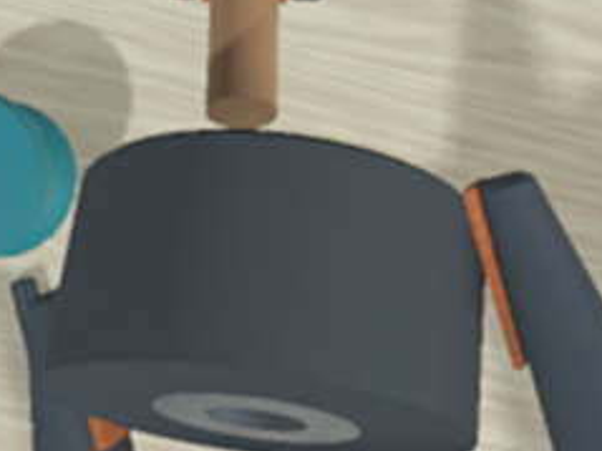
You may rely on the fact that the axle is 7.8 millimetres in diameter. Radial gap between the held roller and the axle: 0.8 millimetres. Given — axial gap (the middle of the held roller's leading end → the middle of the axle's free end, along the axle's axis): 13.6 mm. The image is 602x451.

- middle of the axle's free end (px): (241,113)
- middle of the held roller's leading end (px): (282,211)
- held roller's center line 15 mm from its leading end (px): (262,366)
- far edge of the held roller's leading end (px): (278,272)
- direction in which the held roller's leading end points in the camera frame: [0.13, -0.89, 0.44]
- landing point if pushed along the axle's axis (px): (283,86)
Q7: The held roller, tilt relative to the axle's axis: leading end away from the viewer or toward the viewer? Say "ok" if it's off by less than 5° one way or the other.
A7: ok
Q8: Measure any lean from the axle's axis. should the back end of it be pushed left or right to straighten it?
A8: right
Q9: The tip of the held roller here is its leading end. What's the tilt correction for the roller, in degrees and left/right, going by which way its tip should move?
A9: 6° left
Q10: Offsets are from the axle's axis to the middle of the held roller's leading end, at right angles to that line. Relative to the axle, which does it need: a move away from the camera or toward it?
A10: away
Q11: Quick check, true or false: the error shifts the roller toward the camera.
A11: True
